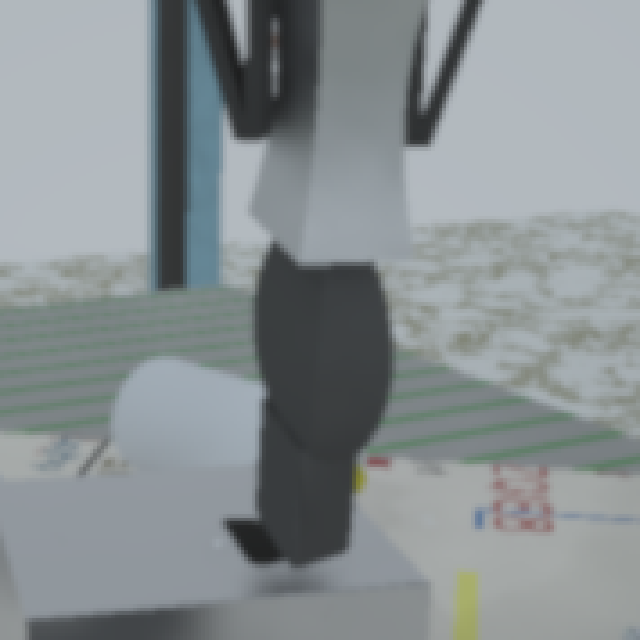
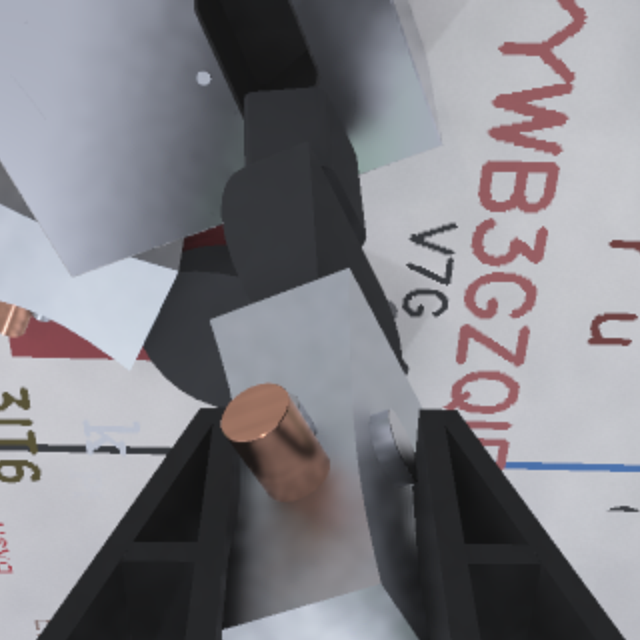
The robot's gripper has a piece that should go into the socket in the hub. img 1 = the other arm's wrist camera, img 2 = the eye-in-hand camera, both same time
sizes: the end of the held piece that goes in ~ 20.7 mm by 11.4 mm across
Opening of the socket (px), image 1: [272, 538]
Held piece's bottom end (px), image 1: [304, 536]
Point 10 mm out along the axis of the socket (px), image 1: [273, 483]
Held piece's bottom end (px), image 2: [306, 136]
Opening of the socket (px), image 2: [263, 54]
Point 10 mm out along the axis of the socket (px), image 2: [260, 82]
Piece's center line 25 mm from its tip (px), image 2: [313, 239]
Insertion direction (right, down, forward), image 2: [0.00, -0.66, 0.75]
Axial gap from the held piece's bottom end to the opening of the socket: 4.9 mm
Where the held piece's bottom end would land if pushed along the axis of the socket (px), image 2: [306, 122]
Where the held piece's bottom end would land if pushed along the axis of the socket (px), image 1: [303, 564]

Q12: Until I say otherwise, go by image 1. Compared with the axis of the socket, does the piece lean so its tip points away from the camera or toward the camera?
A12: Away

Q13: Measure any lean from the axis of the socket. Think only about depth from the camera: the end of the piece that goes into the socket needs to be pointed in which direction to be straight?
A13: Toward the camera

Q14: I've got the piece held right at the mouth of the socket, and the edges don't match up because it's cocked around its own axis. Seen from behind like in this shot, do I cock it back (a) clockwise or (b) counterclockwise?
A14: a

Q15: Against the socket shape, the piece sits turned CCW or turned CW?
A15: CCW

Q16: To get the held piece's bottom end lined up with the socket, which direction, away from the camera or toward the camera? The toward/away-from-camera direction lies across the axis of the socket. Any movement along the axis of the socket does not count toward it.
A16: Away

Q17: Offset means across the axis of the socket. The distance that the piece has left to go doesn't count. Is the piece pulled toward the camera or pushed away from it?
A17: pulled

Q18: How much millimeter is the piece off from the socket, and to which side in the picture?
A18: 5.4 mm to the right

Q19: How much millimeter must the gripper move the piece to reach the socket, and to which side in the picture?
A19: 5.4 mm to the left

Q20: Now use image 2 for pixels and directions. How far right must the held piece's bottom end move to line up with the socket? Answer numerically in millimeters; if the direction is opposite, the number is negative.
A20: -6.9

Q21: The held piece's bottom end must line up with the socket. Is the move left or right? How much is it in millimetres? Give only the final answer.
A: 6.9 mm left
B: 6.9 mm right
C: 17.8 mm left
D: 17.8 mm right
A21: A
